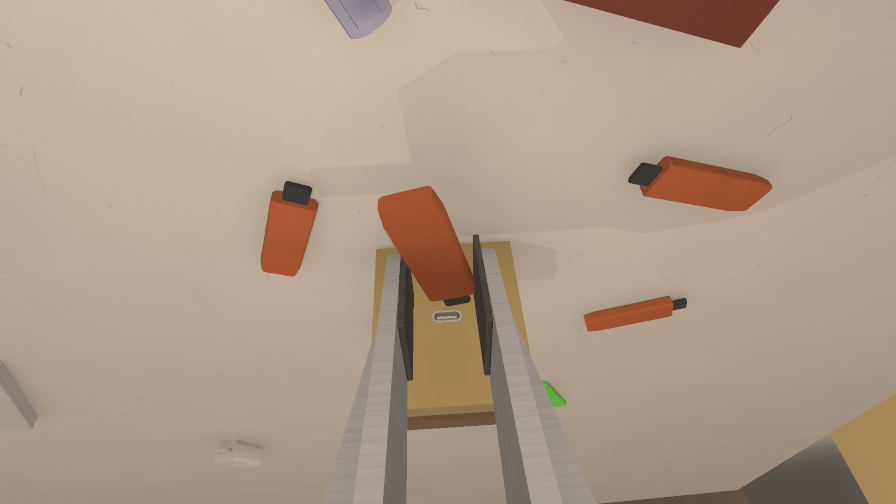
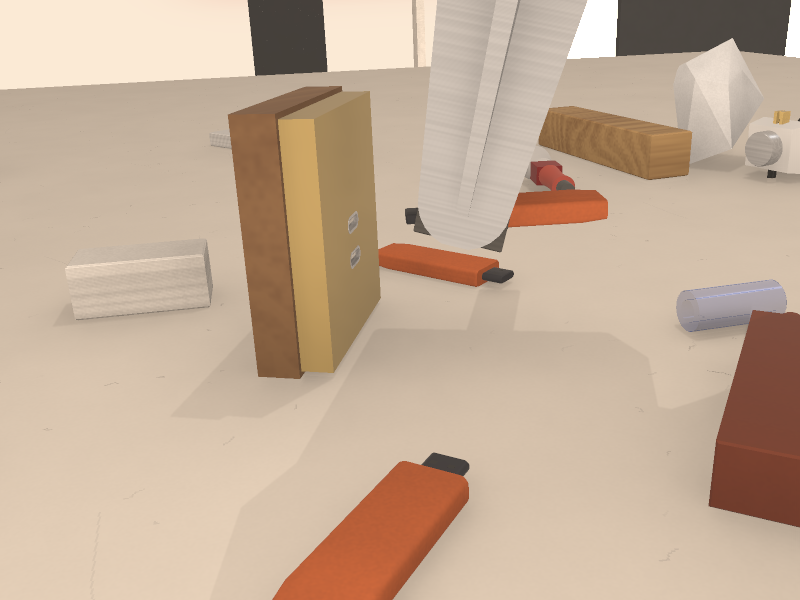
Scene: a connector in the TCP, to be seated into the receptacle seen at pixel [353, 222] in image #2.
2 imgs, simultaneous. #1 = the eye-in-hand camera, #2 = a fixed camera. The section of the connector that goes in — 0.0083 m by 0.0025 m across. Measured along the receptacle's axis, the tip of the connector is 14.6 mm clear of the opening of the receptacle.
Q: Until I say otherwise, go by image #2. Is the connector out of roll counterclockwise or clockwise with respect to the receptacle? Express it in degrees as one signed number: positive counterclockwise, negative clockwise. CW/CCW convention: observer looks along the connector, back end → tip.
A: 0

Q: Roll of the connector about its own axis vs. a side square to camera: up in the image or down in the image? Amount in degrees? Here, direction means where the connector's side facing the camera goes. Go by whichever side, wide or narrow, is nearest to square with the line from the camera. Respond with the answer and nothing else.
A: down, 15°

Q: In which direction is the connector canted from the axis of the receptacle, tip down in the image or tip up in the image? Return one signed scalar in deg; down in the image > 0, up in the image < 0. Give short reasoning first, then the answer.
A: Tip at (405, 216)
30 mm back along its center line: (525, 208)
If it were straight, that would be at (527, 217)
The difference has a component of 9.3 px up in the image
At about 4.11 px/mm, that's 9.3 / 4.11 = 2.3 mm
Its back end leans asin(2.3 / 30) = 4° that way, so its tip points down in the image
So: 4

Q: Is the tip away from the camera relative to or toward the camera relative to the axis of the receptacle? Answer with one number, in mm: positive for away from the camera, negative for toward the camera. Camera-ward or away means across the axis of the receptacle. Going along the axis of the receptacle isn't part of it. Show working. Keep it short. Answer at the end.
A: Image #2: tip at (405, 216), receptacle at (353, 222)
Image #1: tip at (457, 301), receptacle at (446, 316)
Let g be the gap along the axis, d the offset away from image #2's camera, and s the offset downward in image #2
s ≈ -1.7 mm
In image #2 it looks 13.0 mm out along the axis: 0.97 g + 0.26 d = 13.0
In image #1 it looks 3.7 mm across the axis (right is positive): -0.97 d + 0.26 s = 3.7
Solving: g = 14.5 mm, d = -4.3 mm
So: -4.3

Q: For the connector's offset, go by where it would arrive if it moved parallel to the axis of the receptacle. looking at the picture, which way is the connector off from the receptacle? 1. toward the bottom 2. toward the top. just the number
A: 2

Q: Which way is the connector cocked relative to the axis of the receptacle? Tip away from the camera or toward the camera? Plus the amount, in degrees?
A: toward, 13°

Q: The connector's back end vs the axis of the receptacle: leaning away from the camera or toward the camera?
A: away
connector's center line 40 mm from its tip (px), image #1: (417, 223)
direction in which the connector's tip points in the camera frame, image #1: [0.26, 0.55, 0.80]
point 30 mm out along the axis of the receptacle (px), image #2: (469, 224)
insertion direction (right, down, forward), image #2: [-0.98, -0.03, 0.20]
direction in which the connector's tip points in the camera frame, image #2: [-1.00, 0.06, -0.01]
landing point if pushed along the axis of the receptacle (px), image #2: (348, 215)
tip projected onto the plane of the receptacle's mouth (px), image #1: (458, 322)
